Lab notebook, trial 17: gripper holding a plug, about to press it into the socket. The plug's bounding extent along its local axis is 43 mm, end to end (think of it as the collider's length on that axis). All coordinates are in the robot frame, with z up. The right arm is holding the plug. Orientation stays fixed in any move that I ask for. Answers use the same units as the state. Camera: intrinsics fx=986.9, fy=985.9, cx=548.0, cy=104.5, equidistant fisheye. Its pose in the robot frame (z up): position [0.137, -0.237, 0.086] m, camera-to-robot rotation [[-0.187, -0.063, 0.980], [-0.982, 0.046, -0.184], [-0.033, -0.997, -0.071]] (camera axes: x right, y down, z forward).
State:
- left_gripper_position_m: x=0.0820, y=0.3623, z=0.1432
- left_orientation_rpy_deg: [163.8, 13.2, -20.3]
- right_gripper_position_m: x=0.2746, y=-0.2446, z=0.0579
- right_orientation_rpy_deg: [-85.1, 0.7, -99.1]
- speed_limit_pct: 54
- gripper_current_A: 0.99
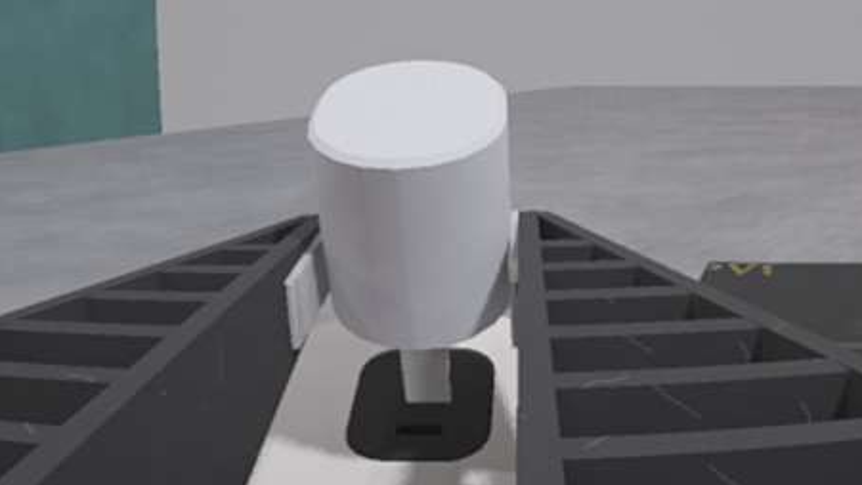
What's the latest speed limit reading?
54%
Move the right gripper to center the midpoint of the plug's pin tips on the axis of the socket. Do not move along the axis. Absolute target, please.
x=0.2769, y=-0.2425, z=0.0586
